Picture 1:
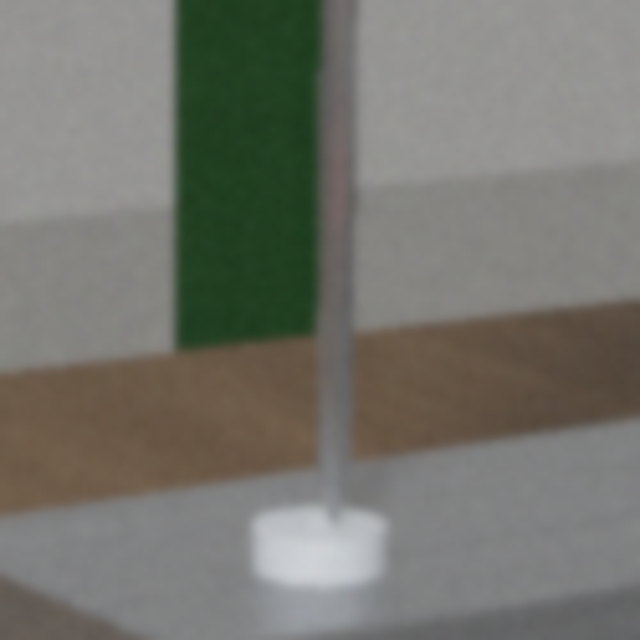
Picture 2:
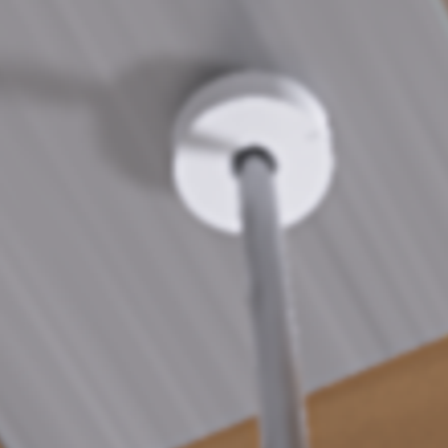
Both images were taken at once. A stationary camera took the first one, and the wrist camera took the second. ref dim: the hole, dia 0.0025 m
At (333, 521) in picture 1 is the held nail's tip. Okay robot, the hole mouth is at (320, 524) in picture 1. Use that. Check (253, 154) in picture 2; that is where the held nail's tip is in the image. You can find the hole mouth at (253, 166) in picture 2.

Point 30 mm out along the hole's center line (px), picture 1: (325, 13)
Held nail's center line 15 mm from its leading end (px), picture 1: (336, 270)
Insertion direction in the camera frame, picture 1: [0.00, 0.96, 0.29]
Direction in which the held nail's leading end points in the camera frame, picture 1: [0.00, 0.96, 0.29]
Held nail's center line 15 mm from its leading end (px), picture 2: (271, 320)
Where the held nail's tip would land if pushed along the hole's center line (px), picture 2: (252, 152)
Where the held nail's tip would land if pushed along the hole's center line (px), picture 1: (333, 523)
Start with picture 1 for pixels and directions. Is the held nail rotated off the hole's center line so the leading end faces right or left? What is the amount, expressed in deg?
0 deg
